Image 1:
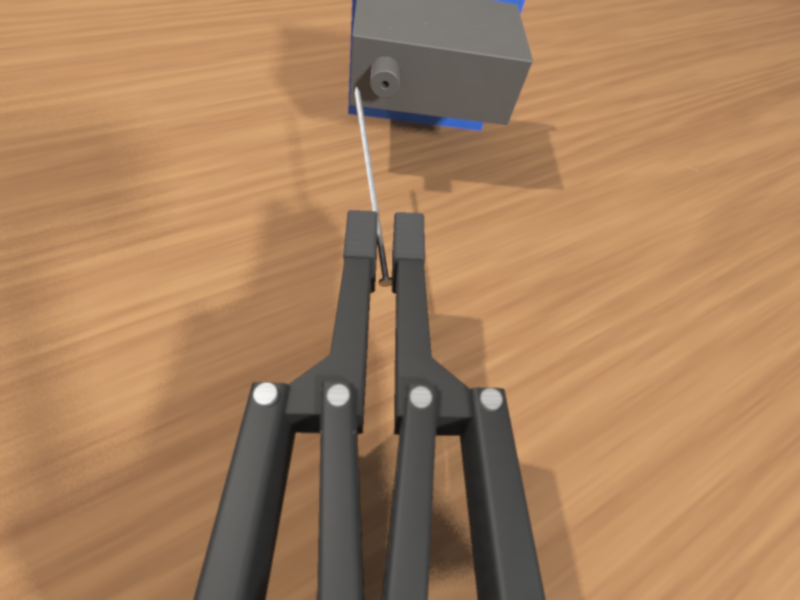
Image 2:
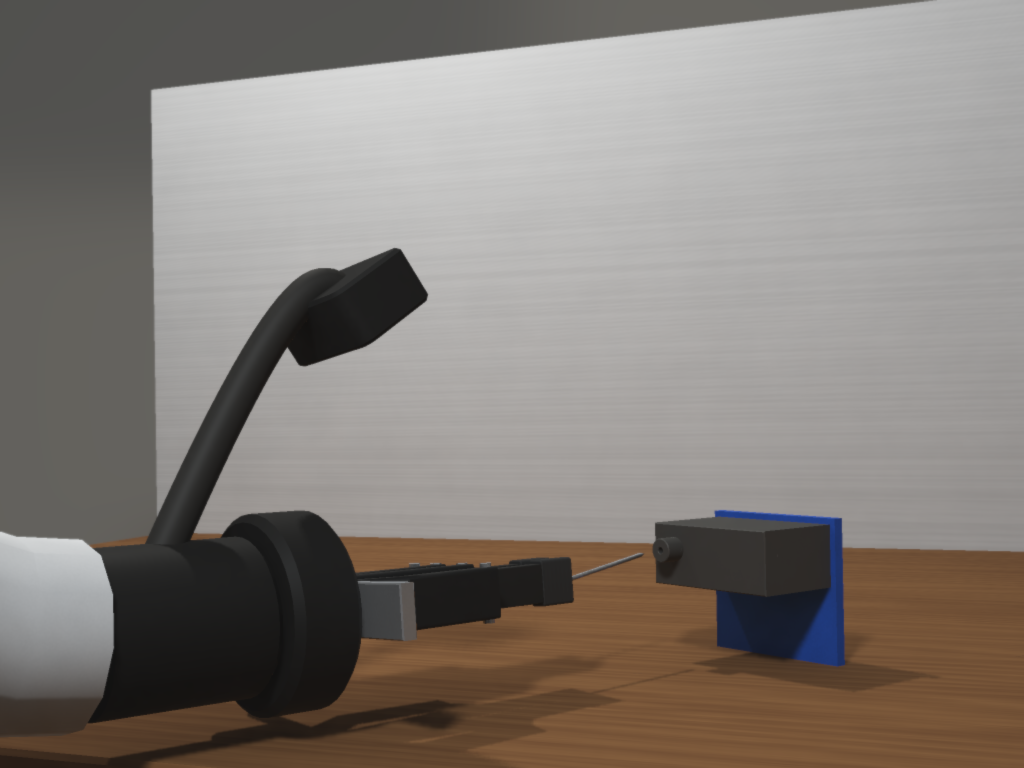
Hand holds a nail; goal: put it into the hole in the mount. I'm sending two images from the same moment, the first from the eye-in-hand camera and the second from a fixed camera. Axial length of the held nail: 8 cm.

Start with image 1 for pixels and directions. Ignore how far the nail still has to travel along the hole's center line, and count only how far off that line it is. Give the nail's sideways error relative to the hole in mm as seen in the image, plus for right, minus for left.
-10 mm
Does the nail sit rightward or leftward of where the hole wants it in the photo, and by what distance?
Leftward, 10 mm
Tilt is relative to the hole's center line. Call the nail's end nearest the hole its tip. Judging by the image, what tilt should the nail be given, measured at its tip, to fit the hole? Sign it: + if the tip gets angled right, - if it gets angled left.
10°
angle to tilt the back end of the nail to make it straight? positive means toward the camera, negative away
+7°
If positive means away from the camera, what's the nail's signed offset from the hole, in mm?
+2 mm
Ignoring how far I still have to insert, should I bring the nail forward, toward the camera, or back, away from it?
I should bring it forward.
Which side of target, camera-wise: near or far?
Far.
